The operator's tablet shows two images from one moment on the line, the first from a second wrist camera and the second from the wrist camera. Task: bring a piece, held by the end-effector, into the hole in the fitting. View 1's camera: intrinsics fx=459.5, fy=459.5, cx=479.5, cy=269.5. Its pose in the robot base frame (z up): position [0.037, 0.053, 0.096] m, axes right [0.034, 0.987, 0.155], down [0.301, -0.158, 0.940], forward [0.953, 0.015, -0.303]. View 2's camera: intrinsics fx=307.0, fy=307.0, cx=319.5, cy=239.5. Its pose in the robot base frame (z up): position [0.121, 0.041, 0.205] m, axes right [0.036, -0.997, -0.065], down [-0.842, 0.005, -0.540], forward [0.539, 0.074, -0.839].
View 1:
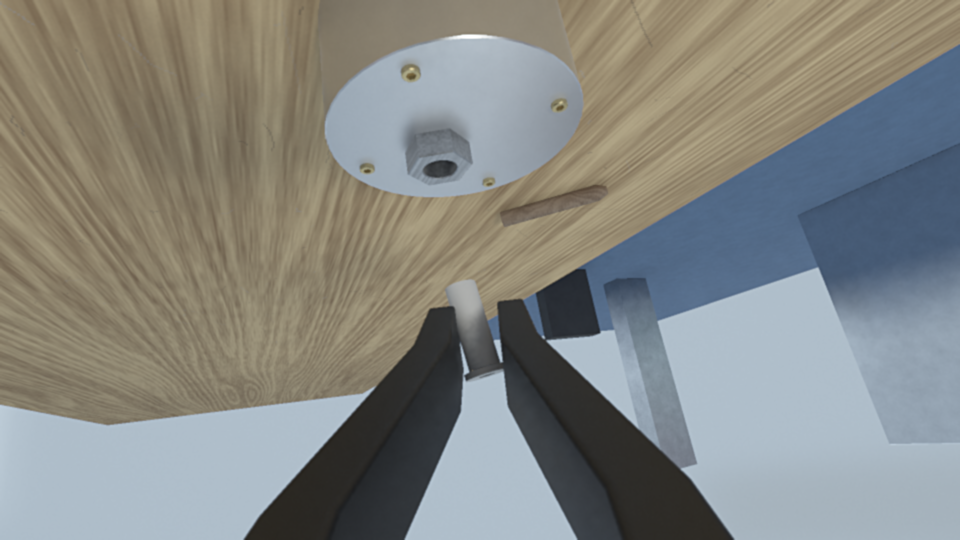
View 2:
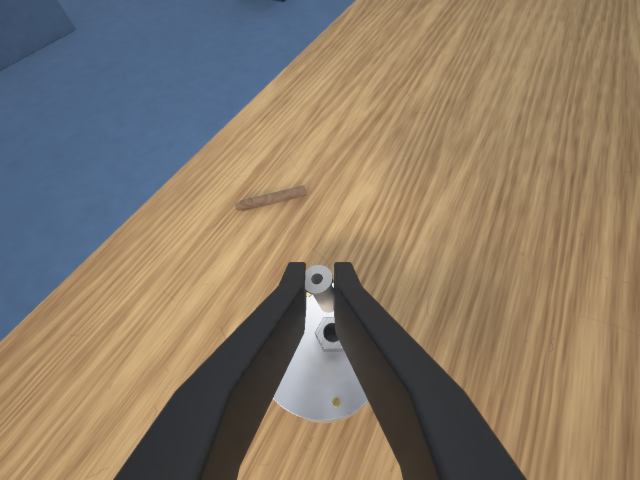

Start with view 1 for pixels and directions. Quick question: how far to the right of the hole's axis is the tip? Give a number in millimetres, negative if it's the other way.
0.8

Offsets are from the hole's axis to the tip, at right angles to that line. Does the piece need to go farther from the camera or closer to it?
Closer to the camera, by 2.9 mm.

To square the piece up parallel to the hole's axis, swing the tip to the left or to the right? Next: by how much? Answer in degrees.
right, 8°

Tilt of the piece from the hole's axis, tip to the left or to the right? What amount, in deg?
left, 8°
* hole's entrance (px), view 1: (440, 169)
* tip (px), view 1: (460, 285)
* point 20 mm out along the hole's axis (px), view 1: (448, 223)
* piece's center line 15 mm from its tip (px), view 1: (473, 330)
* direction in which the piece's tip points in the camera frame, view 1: [-0.29, -0.91, 0.30]
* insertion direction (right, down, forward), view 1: [-0.16, -0.94, 0.30]
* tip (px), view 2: (329, 303)
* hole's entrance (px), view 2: (332, 332)
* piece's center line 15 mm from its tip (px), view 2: (323, 291)
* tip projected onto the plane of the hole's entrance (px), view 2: (331, 327)
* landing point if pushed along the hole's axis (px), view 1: (443, 173)

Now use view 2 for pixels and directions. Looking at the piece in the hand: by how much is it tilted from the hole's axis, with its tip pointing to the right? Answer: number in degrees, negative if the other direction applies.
8

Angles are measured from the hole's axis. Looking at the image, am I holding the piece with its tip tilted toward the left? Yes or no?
No
